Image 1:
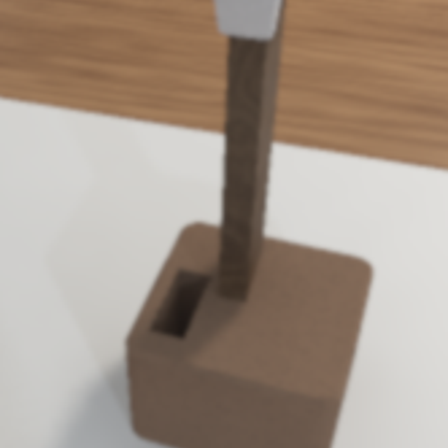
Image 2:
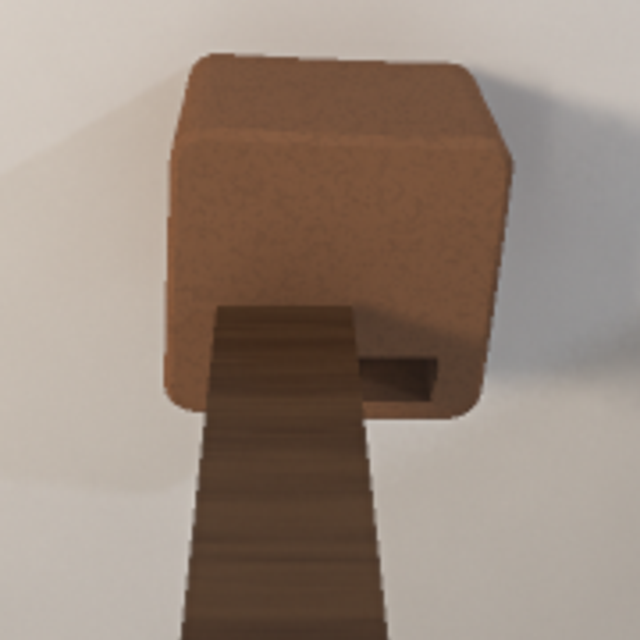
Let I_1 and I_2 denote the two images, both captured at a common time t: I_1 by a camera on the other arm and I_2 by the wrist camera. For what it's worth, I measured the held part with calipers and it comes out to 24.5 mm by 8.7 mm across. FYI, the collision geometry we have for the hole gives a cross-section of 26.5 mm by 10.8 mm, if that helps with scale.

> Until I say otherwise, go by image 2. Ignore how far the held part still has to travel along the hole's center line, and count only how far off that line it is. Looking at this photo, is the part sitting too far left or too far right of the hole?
It's sitting too far left.
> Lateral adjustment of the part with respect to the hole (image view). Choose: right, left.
Right
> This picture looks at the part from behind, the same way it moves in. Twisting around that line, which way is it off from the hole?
Counterclockwise.
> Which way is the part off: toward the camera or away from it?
Toward the camera, 16 mm.
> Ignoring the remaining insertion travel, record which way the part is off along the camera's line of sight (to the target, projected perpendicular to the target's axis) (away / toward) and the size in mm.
Toward, 16 mm
